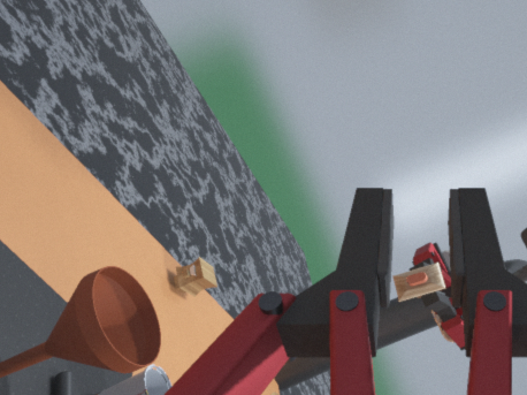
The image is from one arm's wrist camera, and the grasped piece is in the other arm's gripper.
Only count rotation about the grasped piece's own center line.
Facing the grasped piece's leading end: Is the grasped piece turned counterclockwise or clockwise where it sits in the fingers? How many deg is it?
9° clockwise

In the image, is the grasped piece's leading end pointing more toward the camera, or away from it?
Toward

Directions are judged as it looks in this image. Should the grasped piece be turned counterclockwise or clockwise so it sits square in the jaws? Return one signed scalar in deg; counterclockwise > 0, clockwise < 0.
9
